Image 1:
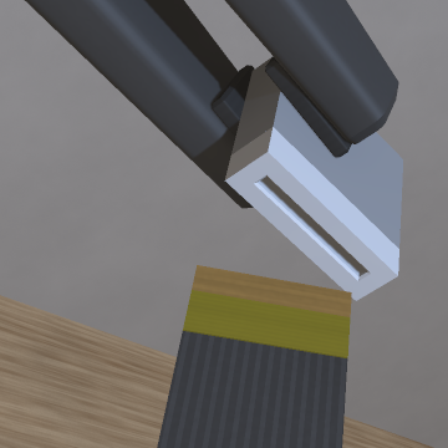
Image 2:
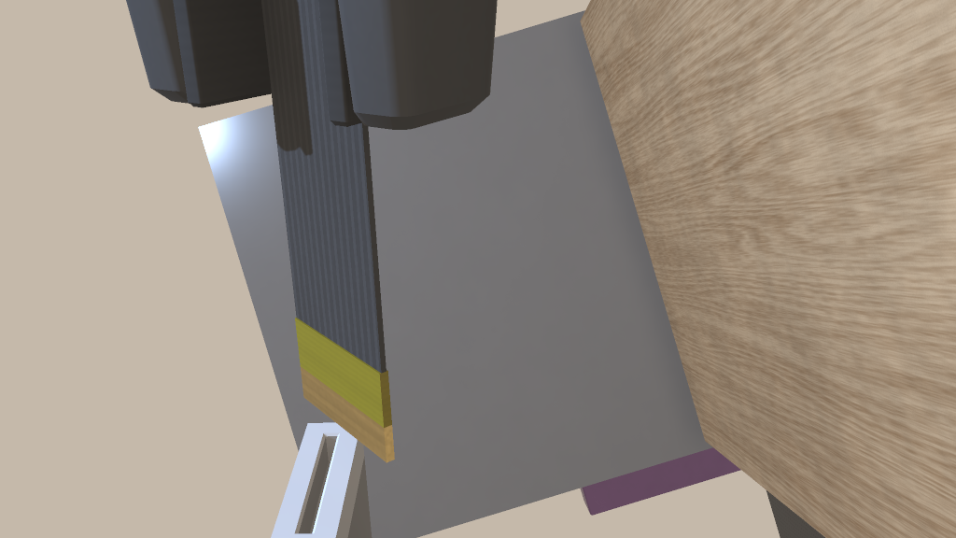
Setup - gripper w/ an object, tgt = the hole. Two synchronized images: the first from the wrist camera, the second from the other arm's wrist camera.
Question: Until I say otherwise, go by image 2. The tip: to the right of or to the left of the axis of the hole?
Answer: Right
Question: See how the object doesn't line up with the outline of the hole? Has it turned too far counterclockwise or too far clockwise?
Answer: counterclockwise
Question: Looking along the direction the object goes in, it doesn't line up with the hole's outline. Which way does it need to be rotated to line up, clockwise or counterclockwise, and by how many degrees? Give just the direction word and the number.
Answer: clockwise 38
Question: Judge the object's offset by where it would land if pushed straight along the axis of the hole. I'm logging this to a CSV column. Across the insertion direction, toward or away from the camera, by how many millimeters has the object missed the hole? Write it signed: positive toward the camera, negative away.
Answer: 2.1
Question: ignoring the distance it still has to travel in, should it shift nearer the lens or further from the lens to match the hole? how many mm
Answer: further from the lens, 2.1 mm
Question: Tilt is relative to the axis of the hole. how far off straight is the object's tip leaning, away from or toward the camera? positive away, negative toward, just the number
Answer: -2°
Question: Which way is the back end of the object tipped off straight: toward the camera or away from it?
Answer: The back end is tipped away from the camera.
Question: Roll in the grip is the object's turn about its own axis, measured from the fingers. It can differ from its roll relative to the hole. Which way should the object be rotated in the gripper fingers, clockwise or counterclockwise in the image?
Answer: Counterclockwise
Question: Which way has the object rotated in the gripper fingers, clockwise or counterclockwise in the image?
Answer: Clockwise
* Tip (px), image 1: [274, 281]
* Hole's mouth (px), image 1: [313, 229]
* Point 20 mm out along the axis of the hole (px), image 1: [296, 352]
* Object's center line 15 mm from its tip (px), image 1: [260, 382]
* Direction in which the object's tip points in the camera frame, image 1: [0.00, -0.56, 0.83]
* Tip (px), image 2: [346, 426]
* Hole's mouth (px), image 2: [319, 478]
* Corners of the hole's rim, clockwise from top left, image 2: [325, 434], [337, 434], [311, 531], [297, 532]
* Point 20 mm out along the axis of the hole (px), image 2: [300, 318]
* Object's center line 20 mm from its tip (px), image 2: [329, 252]
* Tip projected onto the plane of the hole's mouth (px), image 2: [352, 485]
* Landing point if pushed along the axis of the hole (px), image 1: [281, 238]
